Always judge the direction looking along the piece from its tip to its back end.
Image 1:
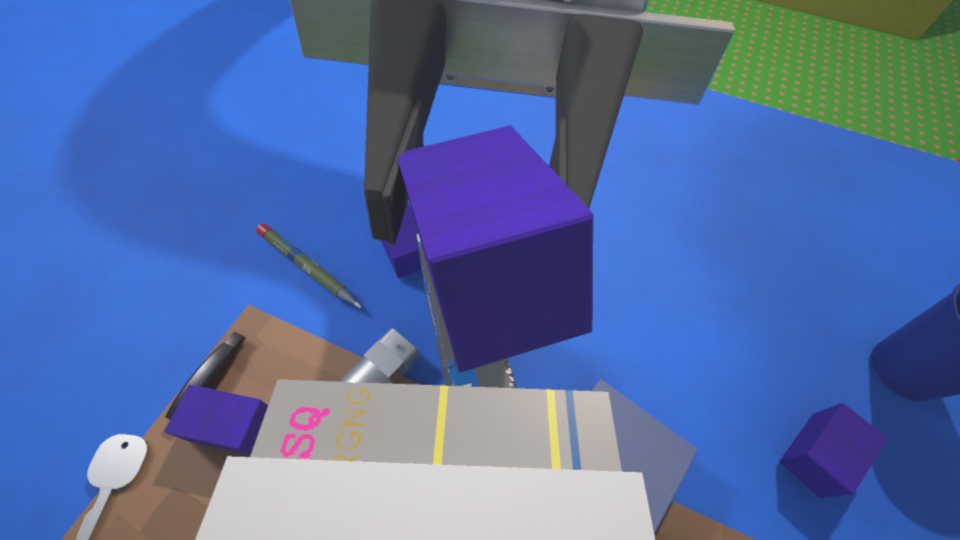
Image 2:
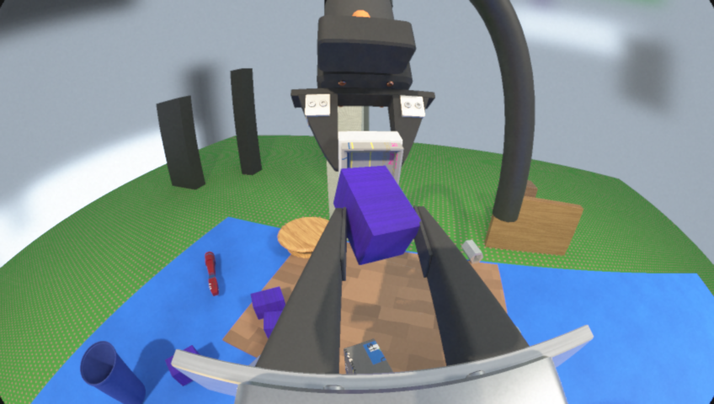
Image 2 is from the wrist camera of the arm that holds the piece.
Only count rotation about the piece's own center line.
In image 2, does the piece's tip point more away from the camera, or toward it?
away
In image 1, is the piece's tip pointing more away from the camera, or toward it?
toward
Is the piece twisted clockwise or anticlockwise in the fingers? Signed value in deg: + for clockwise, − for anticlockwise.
-14
